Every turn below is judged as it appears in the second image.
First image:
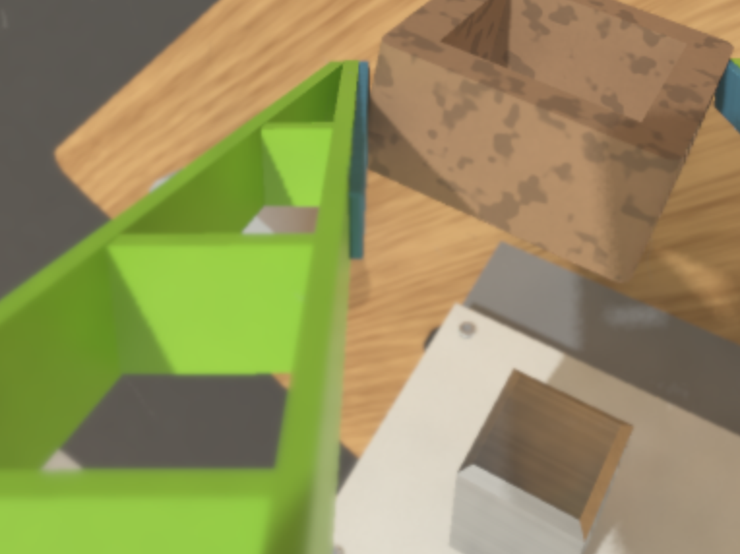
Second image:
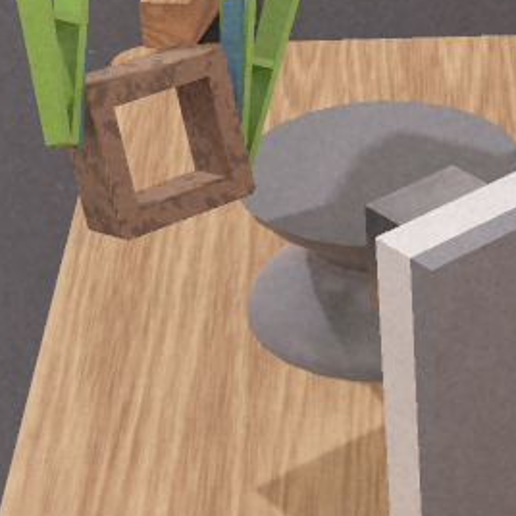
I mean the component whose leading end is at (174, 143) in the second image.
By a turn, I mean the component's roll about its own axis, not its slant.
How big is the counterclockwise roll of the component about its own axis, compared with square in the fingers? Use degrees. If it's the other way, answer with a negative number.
27.0
